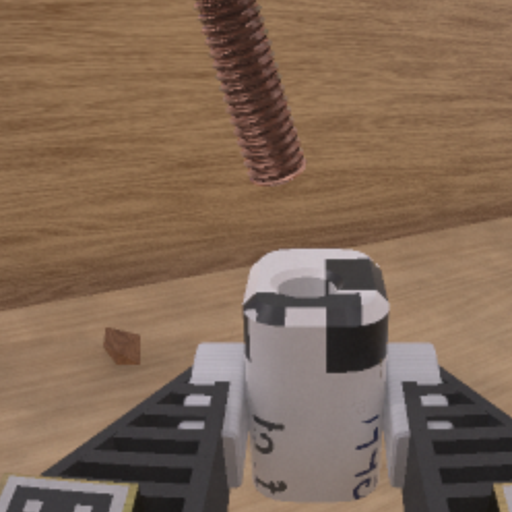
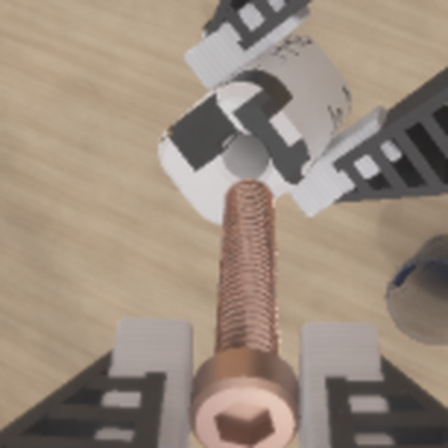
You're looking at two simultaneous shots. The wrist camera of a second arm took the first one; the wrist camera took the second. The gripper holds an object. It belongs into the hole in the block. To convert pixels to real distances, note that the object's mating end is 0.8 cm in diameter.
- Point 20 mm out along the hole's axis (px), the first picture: [306, 150]
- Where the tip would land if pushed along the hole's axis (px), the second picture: [284, 155]
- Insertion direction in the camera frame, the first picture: [0.00, 0.94, 0.33]
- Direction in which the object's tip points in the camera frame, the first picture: [0.25, 0.82, 0.51]
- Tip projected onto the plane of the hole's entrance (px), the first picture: [280, 302]
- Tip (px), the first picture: [278, 172]
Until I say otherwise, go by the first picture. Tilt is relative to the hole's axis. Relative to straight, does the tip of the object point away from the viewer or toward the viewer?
away
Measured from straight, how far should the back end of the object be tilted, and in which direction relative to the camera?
12°, away from the camera
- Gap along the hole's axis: 18.6 mm
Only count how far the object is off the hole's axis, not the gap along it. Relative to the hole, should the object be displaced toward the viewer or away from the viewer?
Away from the viewer
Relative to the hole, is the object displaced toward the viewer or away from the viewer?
Toward the viewer
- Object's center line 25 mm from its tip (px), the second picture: [247, 290]
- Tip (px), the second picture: [249, 199]
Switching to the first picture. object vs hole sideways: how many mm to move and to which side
3.8 mm, right
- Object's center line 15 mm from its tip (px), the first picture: [245, 67]
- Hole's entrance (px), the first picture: [306, 282]
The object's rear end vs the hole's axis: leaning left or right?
Left
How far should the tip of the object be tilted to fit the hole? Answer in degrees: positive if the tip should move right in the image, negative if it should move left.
-15°
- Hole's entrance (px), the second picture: [243, 159]
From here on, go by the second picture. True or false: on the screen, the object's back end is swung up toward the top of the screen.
False
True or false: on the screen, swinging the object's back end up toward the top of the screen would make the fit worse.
False
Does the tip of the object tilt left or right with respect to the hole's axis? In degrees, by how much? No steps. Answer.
18° left
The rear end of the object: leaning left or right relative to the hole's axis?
Right
